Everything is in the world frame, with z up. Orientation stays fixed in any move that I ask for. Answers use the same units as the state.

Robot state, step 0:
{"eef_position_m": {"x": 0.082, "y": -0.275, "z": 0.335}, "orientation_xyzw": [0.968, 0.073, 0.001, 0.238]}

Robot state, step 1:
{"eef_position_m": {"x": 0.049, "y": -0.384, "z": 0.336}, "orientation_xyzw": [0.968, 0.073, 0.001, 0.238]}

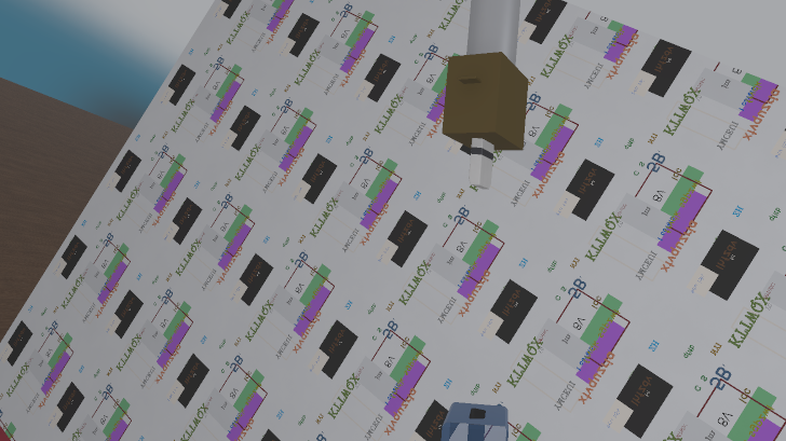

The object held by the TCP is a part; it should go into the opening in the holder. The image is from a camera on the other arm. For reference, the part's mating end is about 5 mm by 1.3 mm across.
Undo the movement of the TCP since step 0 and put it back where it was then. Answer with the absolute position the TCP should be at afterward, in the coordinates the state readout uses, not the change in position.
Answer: {"x": 0.082, "y": -0.275, "z": 0.335}
